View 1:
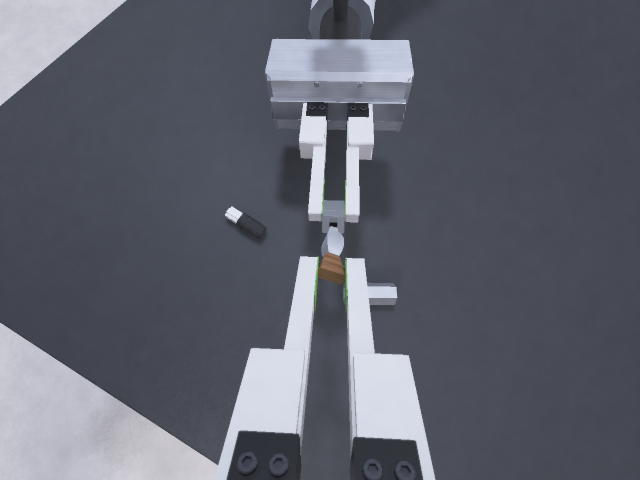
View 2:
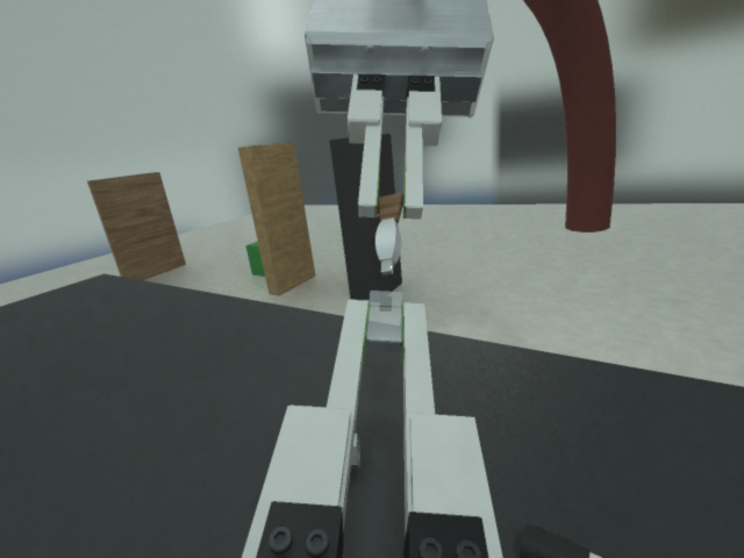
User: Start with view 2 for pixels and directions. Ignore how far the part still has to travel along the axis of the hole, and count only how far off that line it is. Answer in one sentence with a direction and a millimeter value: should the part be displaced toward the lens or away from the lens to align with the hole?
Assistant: It should be displaced 3.4 mm away from the lens.
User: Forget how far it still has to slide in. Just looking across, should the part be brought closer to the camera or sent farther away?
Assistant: farther away
